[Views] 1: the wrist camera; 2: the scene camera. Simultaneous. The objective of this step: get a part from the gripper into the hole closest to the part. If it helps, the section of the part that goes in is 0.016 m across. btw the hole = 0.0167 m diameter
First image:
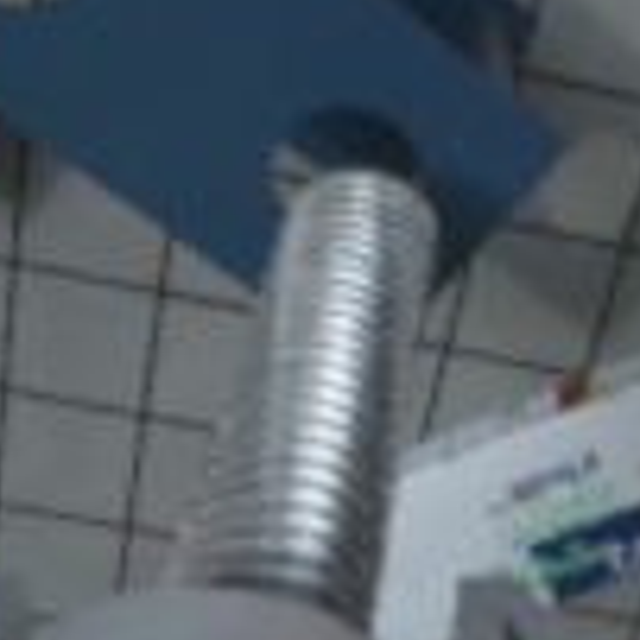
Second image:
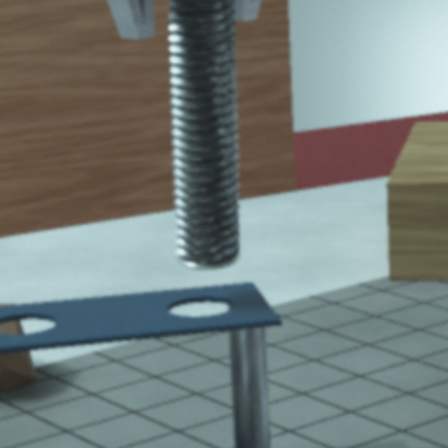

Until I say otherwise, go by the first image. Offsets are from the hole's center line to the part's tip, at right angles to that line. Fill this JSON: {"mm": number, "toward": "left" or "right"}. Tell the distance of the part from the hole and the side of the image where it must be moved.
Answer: {"mm": 2, "toward": "left"}

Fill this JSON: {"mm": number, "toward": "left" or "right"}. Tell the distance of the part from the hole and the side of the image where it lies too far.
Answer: {"mm": 2, "toward": "right"}

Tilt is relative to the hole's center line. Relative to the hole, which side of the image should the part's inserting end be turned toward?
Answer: Left

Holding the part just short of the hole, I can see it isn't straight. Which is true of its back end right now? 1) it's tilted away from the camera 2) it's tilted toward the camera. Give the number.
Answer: 1

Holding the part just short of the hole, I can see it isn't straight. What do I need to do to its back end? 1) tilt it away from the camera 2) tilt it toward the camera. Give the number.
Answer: 2

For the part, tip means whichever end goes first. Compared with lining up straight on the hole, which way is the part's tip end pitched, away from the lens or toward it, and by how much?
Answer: Toward the lens, 6.8°
